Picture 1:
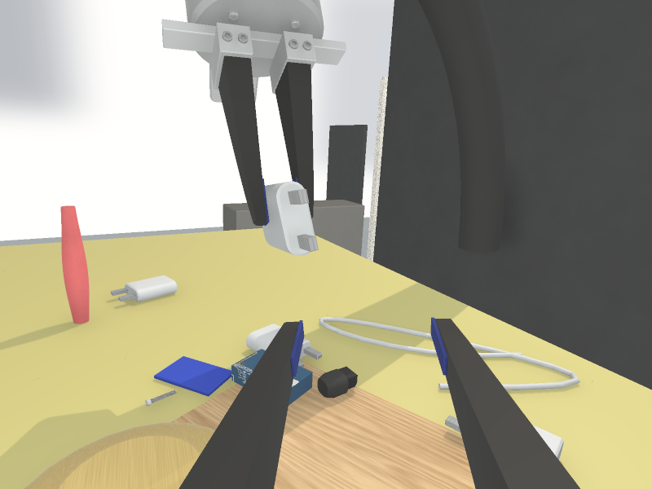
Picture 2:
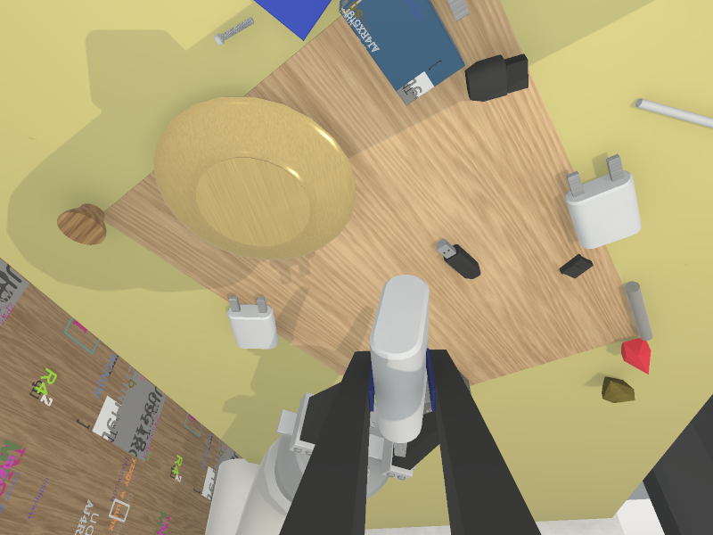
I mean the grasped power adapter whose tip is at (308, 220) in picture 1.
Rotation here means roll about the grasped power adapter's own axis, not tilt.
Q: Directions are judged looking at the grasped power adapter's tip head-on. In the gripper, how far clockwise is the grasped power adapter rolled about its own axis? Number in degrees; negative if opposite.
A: -10

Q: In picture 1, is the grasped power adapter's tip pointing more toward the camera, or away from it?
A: Toward
